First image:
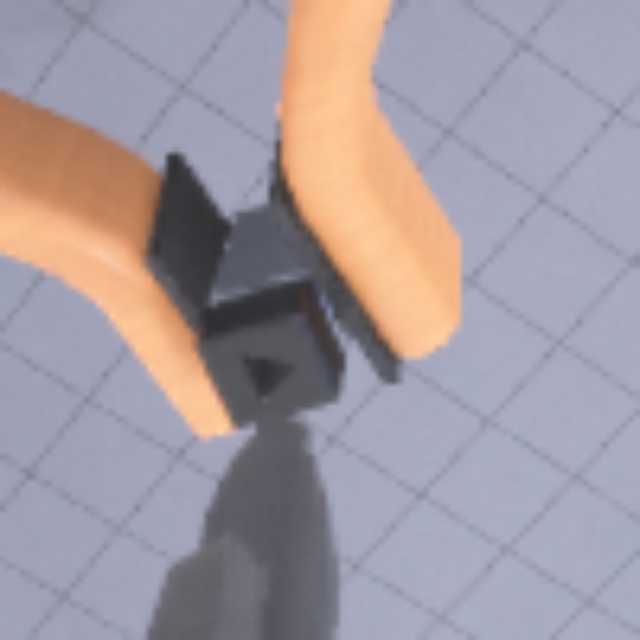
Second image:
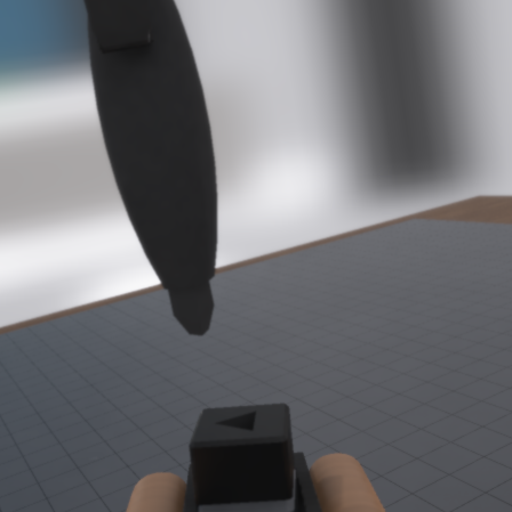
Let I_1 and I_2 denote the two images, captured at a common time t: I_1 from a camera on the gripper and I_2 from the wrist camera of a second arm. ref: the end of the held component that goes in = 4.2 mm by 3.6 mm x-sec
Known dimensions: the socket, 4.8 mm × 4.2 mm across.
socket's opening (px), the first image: (266, 374)
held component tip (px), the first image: (280, 420)
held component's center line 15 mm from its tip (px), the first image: (271, 529)
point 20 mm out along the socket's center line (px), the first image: (232, 520)
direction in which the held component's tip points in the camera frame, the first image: [-0.02, -0.47, 0.88]
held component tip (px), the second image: (200, 333)
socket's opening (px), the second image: (241, 421)
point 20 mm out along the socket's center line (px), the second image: (220, 227)
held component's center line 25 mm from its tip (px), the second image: (147, 80)
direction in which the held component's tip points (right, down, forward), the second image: [0.19, 0.97, 0.12]
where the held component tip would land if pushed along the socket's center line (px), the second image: (210, 428)
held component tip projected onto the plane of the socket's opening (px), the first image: (295, 353)

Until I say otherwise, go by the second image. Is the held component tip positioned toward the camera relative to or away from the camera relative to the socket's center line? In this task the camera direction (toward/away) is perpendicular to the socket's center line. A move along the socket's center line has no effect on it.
toward

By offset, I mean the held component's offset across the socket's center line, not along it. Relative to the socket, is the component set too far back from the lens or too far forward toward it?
Too far forward toward the lens, 0.7 mm.

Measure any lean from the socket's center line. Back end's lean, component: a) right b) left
b

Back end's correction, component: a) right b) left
a

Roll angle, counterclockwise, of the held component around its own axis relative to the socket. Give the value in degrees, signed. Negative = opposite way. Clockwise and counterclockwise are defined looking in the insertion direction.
-12
